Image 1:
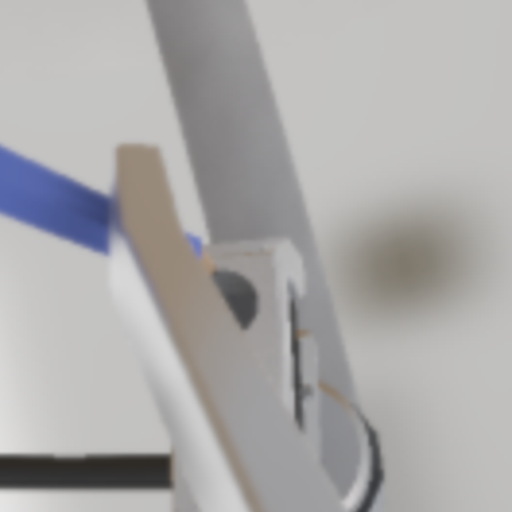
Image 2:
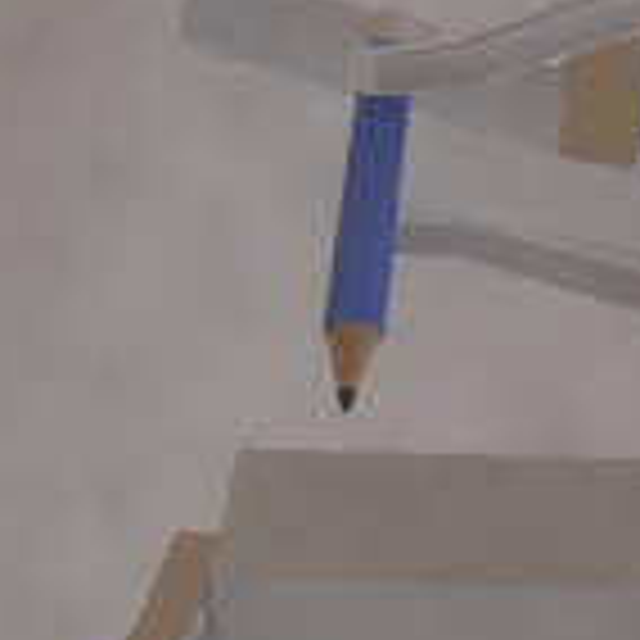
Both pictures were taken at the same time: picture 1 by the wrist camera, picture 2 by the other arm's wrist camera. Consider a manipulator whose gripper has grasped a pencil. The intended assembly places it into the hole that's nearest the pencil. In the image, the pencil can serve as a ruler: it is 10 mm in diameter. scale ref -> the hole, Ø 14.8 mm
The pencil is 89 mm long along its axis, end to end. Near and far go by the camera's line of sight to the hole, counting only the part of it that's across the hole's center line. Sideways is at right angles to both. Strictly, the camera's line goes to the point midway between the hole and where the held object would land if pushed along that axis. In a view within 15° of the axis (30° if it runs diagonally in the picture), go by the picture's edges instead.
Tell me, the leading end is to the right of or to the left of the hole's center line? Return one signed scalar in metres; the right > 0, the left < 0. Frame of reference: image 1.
+0.0022

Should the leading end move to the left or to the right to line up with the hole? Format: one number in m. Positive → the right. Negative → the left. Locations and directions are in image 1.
-0.0022

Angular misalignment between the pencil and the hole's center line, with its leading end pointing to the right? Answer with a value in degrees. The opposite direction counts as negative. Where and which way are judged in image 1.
+17.8
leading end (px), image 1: (217, 271)
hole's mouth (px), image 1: (223, 304)
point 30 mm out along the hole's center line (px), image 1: (200, 267)
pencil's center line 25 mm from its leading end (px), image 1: (146, 242)
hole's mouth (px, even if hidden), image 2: (328, 513)
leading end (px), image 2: (344, 411)
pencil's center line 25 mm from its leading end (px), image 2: (360, 281)
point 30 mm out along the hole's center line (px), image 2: (349, 378)
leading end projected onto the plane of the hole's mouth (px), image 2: (327, 525)
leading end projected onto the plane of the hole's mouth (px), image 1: (234, 302)
